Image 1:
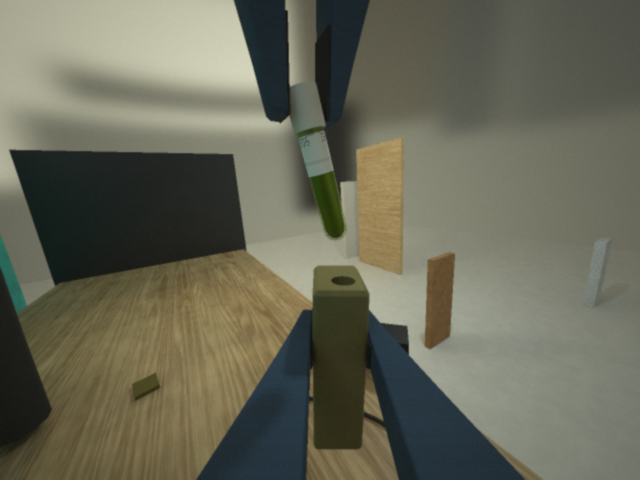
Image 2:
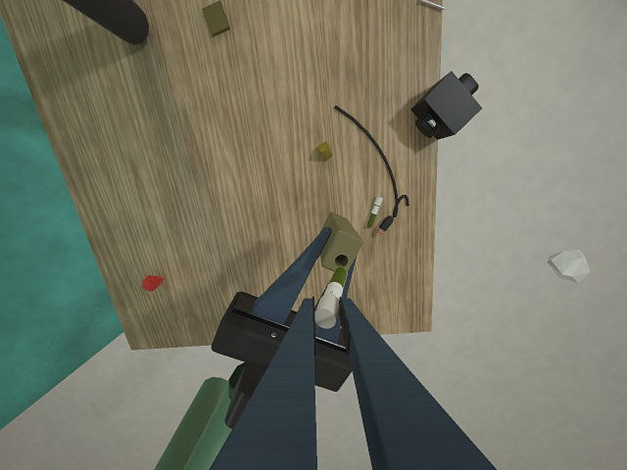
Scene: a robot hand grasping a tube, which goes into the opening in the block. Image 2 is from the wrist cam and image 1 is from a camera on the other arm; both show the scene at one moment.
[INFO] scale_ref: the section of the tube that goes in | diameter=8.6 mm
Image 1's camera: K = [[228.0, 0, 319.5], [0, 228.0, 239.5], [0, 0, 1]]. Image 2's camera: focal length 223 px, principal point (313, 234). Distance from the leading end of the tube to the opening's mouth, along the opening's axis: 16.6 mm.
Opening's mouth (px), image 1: (343, 280)
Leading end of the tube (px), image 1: (337, 239)
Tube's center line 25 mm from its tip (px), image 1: (320, 172)
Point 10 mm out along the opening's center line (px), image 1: (343, 256)
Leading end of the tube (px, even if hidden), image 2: (341, 269)
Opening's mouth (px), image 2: (341, 260)
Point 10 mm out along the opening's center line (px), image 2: (343, 266)
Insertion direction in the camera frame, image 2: [-0.02, -0.29, 0.96]
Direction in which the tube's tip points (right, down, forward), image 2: [0.27, -0.29, 0.92]
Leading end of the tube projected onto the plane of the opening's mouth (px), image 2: (338, 259)
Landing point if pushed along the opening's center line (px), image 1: (337, 280)

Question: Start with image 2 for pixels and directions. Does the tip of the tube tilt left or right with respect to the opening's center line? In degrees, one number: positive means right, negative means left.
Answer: +16.1

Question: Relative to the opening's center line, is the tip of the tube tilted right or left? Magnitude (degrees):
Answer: 16.1° right

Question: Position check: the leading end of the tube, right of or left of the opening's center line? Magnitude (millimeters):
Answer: 2 mm left

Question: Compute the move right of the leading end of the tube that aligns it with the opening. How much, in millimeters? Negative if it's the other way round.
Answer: +2

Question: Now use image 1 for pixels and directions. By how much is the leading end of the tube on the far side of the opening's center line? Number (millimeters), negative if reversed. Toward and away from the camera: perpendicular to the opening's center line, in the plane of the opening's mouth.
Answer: 0
